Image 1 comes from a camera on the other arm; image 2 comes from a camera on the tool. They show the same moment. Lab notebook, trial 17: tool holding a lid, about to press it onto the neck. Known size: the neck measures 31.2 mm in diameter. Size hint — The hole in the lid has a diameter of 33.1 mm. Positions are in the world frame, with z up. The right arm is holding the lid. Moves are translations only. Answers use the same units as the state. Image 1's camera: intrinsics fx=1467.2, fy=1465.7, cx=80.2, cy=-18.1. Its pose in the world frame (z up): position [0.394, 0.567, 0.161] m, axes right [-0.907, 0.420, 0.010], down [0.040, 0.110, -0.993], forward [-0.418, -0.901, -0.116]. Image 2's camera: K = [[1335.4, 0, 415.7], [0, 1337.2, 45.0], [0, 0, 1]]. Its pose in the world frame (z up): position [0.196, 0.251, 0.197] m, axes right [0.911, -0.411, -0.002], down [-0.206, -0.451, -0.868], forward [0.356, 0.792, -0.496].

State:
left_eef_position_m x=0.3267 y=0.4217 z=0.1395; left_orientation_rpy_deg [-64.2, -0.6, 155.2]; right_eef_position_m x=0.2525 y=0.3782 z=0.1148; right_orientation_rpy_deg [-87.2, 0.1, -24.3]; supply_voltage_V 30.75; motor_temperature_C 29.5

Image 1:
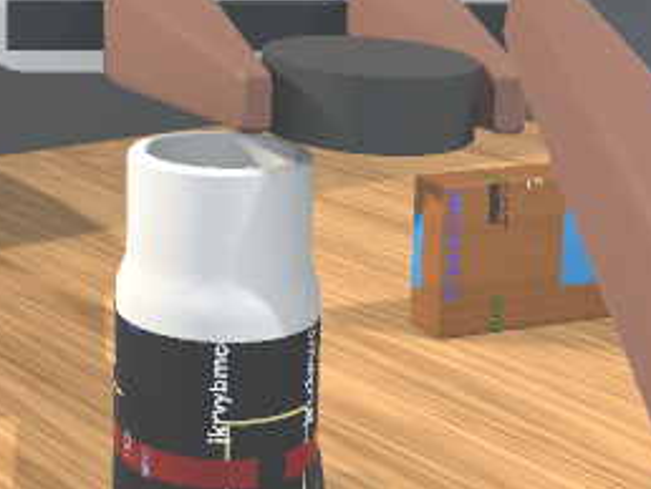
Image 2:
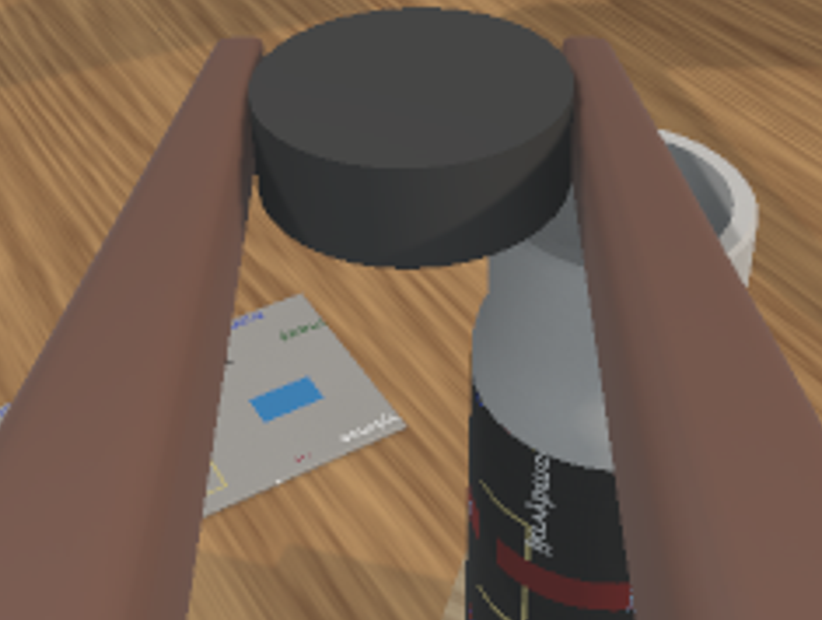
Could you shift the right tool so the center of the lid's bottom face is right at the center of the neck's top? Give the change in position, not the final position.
x=0.0229 y=-0.0088 z=-0.0036

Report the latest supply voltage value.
30.75 V
